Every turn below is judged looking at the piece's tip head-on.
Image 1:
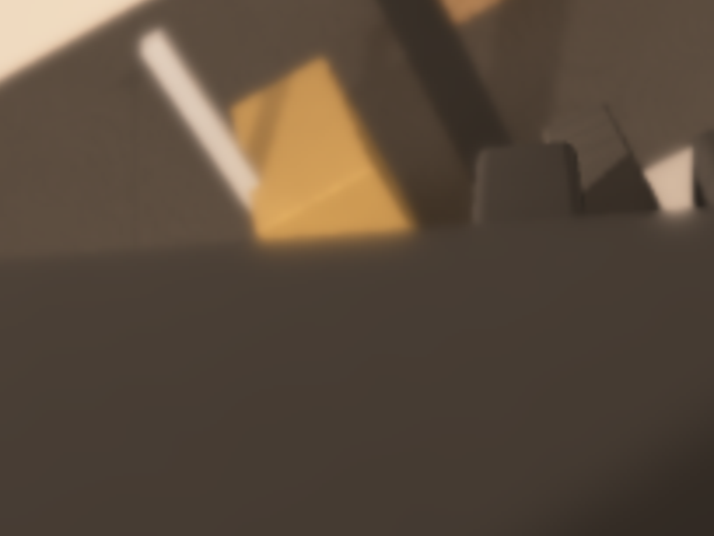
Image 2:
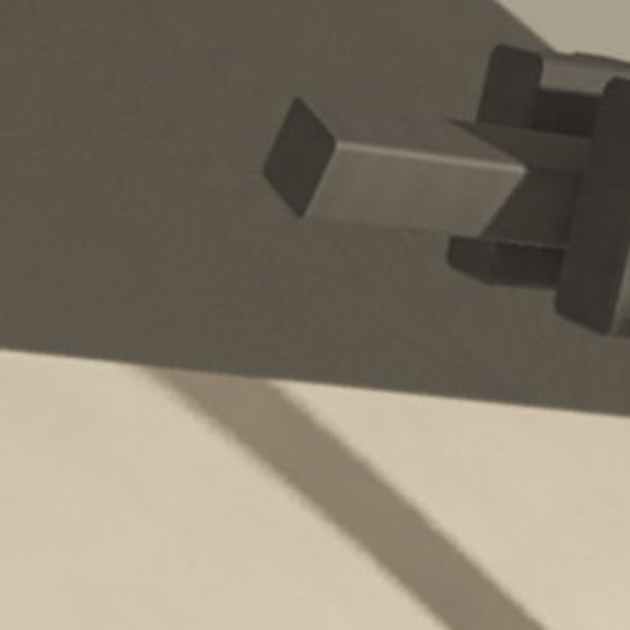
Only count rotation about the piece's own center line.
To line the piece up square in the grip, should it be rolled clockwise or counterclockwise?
counterclockwise
